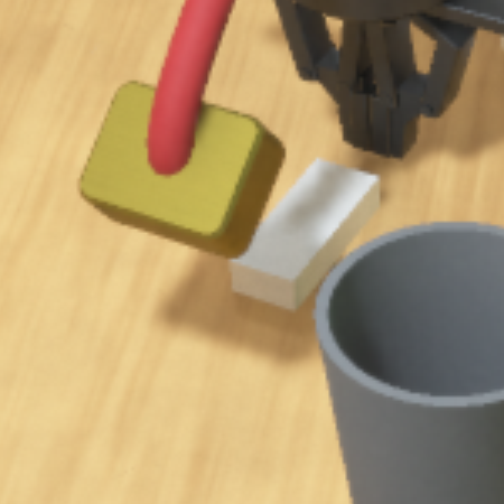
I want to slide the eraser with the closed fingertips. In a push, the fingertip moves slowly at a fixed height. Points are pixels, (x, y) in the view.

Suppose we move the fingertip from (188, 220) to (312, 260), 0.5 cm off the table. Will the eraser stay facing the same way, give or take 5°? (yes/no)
no
